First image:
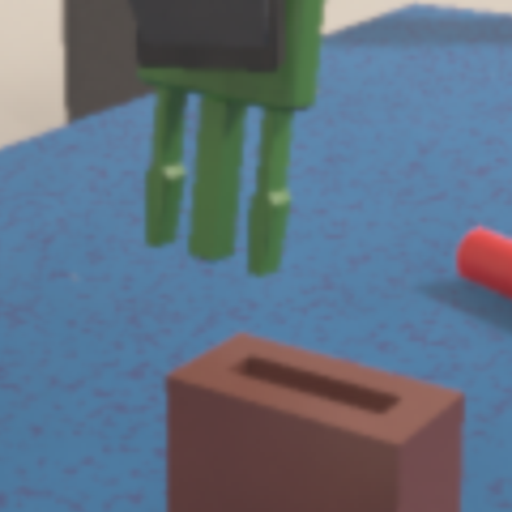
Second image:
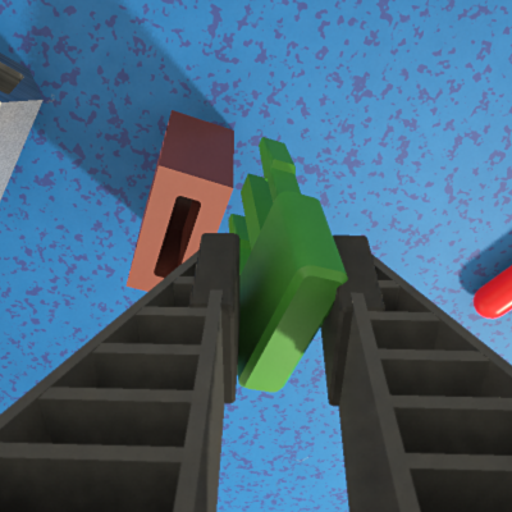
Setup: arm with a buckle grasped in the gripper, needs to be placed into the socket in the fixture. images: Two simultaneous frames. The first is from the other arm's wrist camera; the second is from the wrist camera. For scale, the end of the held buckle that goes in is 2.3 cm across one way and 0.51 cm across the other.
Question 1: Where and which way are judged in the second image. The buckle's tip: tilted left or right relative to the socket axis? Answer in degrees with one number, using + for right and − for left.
-5.8

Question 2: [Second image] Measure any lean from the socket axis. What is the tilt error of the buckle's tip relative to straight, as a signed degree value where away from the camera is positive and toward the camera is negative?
-3.1°

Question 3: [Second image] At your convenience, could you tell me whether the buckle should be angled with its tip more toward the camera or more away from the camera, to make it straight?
Away

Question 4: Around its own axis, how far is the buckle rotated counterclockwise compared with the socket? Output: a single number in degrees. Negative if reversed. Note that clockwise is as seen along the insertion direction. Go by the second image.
-0.9

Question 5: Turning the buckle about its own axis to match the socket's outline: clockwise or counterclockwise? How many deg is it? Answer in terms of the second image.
counterclockwise, 0.9 deg

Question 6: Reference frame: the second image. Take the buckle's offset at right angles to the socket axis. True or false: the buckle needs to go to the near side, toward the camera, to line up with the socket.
False

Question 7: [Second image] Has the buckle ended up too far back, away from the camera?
No

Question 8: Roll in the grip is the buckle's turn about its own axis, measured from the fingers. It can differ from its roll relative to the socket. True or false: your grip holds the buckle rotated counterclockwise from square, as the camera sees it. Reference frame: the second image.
False

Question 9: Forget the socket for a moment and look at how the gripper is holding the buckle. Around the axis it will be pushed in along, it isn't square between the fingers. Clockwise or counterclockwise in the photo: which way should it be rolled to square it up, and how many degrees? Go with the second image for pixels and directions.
counterclockwise, 20.5 degrees
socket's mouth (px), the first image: [313, 383]
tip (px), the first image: [210, 257]
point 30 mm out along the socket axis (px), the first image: [315, 161]
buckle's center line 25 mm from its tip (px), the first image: [225, 84]
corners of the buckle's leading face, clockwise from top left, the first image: [143, 244], [164, 238], [280, 270], [259, 277]
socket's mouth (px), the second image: [176, 240]
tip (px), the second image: [255, 184]
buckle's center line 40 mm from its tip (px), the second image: [285, 319]
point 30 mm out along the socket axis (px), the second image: [164, 323]
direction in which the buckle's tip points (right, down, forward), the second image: [-0.11, -0.68, 0.72]
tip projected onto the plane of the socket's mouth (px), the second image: [254, 164]
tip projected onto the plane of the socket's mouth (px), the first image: [211, 315]

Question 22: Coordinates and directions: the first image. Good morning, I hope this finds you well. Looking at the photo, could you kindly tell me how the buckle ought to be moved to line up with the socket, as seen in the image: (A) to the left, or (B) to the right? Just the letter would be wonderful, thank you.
B
